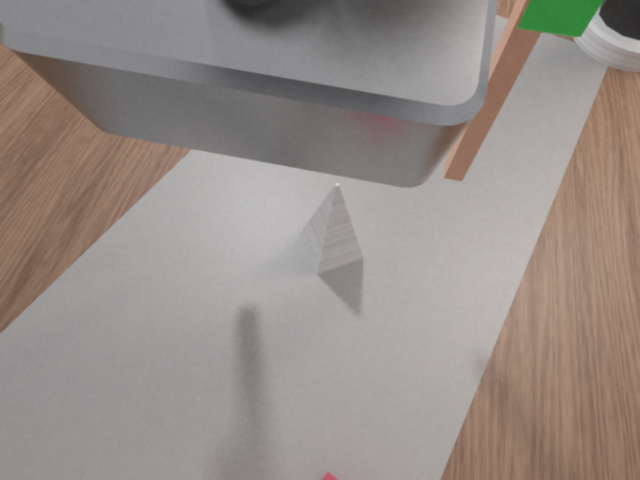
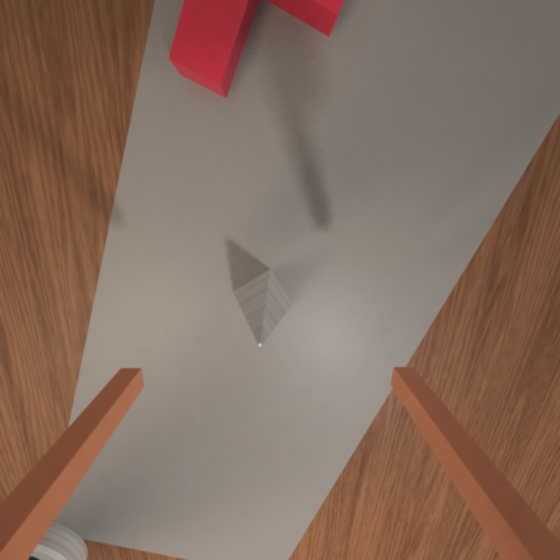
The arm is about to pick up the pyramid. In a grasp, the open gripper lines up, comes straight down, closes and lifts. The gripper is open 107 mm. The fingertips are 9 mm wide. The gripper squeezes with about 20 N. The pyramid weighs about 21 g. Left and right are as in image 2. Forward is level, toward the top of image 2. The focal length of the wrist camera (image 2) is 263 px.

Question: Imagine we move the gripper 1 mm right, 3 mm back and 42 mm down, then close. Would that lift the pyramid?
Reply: No
